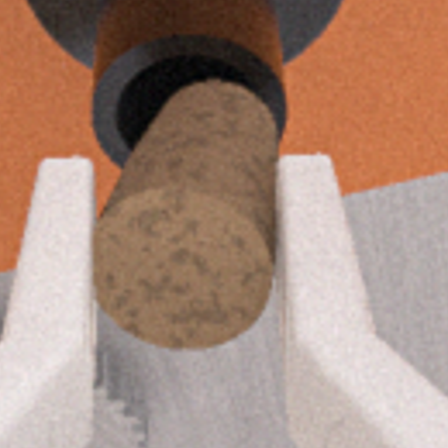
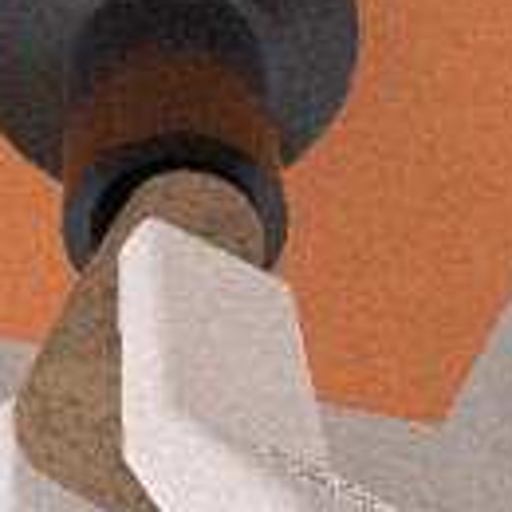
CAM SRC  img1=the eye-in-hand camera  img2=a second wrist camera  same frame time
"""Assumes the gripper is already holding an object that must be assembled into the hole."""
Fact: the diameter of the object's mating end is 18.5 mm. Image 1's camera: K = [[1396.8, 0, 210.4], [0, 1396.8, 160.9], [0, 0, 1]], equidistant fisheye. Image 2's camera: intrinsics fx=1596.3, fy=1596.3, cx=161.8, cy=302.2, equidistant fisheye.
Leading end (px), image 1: (217, 137)
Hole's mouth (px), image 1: (189, 115)
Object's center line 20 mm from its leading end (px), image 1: (194, 214)
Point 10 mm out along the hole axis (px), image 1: (190, 166)
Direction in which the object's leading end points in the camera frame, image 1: [0.13, -0.44, 0.89]
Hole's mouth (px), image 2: (175, 227)
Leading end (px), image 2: (194, 230)
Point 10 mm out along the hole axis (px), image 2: (178, 284)
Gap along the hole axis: 4.4 mm
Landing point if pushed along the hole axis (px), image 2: (192, 206)
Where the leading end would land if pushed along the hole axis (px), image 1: (216, 115)
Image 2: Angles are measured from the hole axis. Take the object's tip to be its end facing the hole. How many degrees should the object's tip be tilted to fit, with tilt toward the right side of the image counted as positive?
-15°
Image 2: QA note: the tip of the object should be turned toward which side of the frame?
Left
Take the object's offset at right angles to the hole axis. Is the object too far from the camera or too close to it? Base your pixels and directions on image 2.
Too close to the camera, by 2.7 mm.
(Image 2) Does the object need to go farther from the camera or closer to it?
Farther from the camera, by 2.7 mm.
